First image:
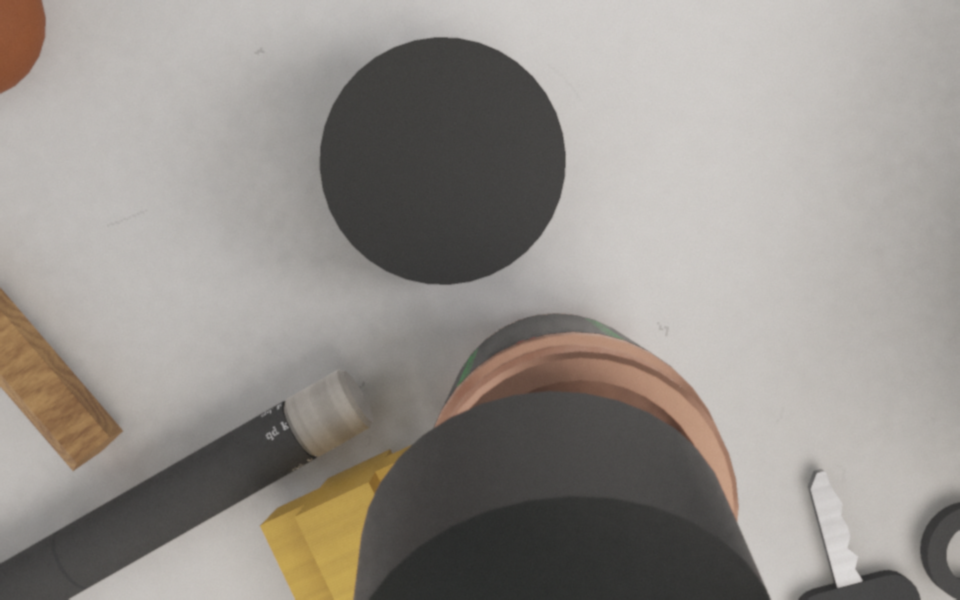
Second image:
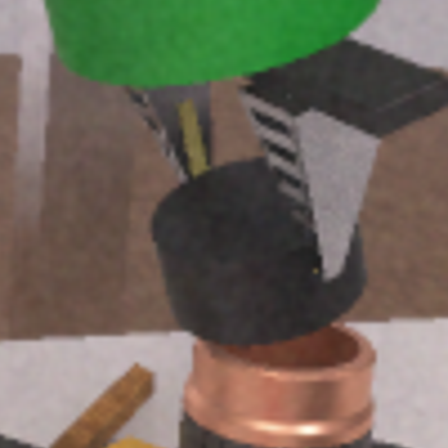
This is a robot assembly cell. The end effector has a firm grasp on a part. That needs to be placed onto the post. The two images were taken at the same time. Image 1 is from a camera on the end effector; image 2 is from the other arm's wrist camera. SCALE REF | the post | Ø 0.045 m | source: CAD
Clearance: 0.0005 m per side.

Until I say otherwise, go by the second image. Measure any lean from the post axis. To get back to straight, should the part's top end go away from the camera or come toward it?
Away
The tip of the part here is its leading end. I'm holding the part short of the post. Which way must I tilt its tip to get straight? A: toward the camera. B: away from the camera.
A
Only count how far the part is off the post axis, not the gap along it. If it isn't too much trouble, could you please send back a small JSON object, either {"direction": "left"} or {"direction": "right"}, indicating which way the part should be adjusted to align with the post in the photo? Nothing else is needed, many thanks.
{"direction": "right"}
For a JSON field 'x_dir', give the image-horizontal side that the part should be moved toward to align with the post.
right
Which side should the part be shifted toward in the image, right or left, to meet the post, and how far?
Right, 5.8 mm
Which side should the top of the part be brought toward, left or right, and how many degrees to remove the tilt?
Right, 14°
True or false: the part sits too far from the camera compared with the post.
True
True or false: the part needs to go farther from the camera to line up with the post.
False
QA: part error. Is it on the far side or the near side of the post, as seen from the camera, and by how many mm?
Far side, 2.3 mm
